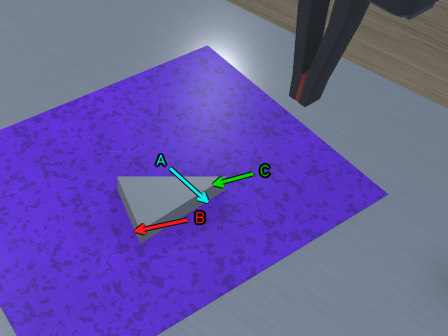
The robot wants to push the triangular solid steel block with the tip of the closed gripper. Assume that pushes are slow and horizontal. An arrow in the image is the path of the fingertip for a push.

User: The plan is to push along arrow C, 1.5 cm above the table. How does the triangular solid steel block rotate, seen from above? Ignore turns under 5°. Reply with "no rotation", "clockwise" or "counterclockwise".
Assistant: no rotation
